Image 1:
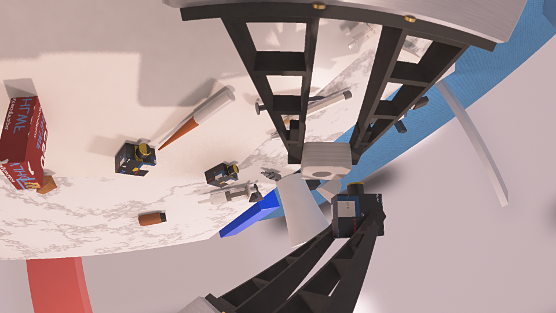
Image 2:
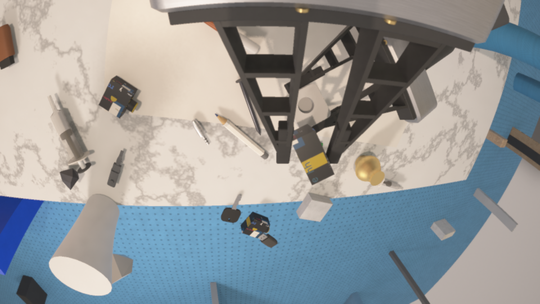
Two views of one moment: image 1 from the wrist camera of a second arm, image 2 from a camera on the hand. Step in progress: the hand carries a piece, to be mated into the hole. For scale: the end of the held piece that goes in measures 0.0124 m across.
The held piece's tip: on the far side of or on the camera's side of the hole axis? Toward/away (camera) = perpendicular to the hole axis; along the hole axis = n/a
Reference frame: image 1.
far side
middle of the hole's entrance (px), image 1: [321, 174]
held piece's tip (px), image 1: [355, 183]
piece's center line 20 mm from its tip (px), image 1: [356, 211]
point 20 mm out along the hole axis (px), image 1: [322, 205]
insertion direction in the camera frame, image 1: [0.01, -0.93, 0.35]
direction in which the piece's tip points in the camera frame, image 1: [0.01, -0.93, 0.35]
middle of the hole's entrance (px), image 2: [306, 105]
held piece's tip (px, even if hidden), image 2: [304, 145]
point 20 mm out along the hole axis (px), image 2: [310, 107]
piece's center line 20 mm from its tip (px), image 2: [308, 151]
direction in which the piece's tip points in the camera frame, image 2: [-0.03, -0.23, 0.97]
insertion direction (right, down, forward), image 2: [-0.03, -0.23, 0.97]
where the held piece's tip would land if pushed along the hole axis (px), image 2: [304, 144]
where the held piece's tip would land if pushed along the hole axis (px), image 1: [355, 180]

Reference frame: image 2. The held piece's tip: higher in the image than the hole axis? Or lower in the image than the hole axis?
lower

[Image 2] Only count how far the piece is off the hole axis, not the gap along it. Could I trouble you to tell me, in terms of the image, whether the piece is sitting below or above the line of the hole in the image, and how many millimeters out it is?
Below, 31.3 mm
